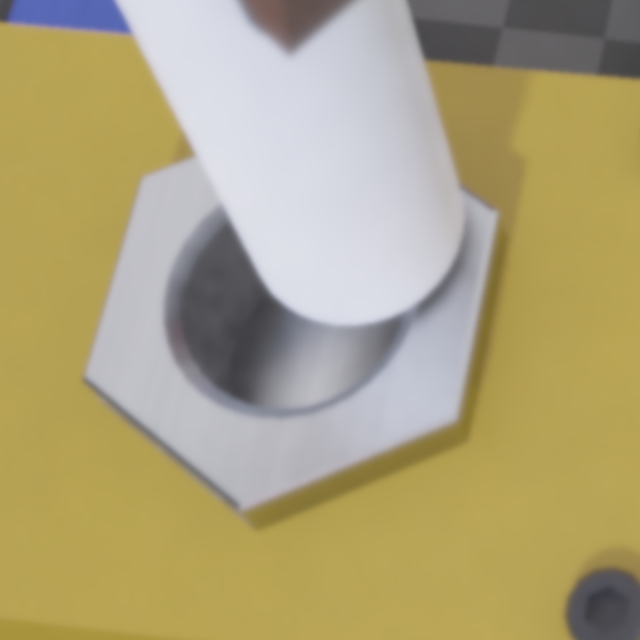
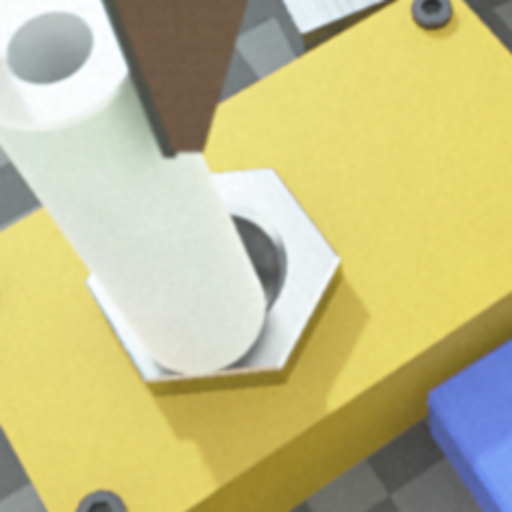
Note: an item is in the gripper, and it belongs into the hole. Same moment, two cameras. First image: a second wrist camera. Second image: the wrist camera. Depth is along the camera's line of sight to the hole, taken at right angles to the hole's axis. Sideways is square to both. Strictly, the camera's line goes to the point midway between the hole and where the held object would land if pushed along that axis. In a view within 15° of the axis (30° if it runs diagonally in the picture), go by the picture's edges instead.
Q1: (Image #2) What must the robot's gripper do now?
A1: Swing the item's back end 3° right, pivoting on its tip. Move the item 4 mm right and 7 mm farther from the camera. Then guide it straight in.
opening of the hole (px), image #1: (291, 292)
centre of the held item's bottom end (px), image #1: (357, 223)
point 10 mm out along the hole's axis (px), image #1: (263, 246)
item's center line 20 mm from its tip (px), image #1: (317, 120)
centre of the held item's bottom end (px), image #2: (201, 312)
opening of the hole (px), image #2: (212, 268)
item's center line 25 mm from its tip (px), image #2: (156, 234)
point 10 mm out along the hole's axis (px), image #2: (200, 237)
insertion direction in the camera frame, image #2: [0.04, 0.53, 0.85]
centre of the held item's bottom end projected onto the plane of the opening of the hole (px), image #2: (203, 318)
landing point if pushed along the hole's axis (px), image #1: (363, 232)

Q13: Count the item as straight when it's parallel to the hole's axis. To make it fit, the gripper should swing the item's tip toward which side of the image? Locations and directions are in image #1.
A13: Right

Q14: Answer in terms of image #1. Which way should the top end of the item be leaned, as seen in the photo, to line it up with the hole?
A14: Left

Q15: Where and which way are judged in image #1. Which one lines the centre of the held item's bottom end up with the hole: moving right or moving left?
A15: left

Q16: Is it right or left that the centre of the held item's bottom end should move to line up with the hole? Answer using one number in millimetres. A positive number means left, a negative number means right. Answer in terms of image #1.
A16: 7
